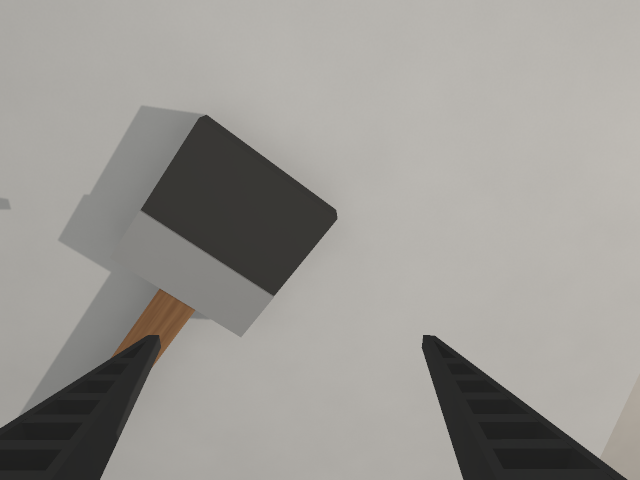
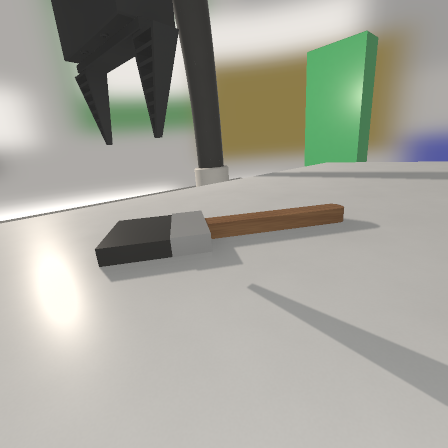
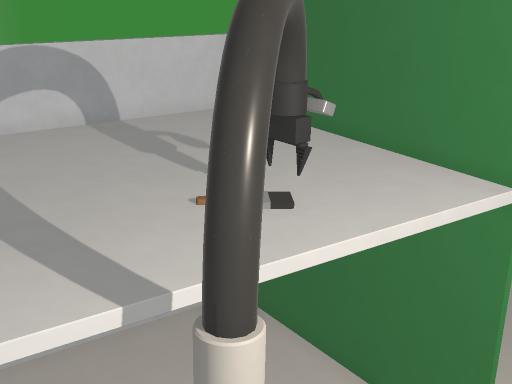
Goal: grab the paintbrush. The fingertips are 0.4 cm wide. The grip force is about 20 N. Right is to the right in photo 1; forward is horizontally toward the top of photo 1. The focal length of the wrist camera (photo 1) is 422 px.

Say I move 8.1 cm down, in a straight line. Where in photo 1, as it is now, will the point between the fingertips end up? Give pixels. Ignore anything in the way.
(301, 236)

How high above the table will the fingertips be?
-0.6 cm

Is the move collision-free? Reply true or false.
false
